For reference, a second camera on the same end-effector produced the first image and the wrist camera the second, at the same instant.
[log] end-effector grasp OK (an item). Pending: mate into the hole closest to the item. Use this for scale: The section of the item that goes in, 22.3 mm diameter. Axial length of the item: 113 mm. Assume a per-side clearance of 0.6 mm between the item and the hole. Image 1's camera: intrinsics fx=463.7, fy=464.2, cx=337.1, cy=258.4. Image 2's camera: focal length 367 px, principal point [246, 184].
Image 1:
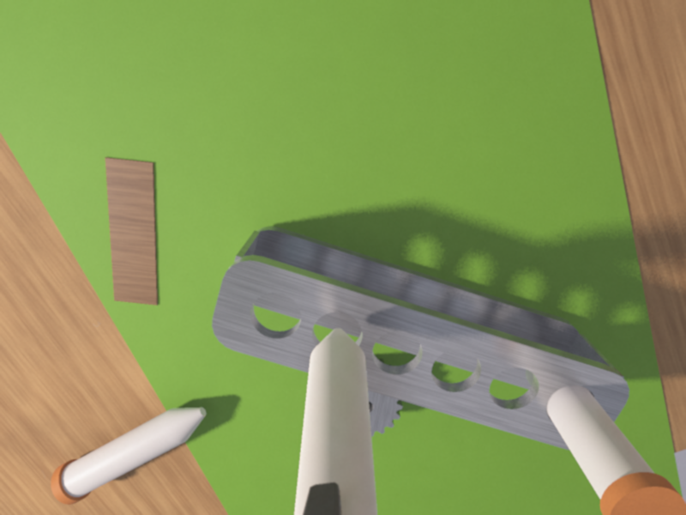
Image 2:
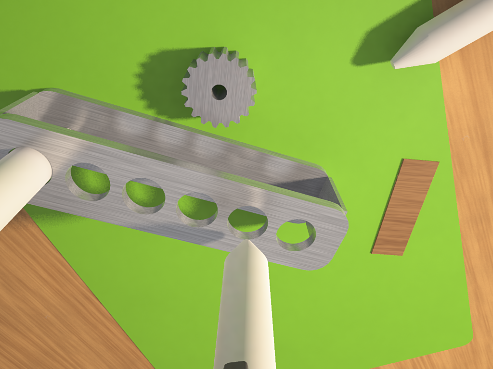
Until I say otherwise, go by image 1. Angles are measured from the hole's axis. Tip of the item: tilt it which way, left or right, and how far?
2° to the right
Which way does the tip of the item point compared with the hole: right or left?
Left
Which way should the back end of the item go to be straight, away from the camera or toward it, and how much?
Toward the camera, 5 degrees.
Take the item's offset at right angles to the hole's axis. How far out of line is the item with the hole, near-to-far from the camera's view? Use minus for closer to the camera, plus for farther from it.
-6.4 mm
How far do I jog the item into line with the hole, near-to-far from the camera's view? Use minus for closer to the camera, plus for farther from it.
+6.4 mm
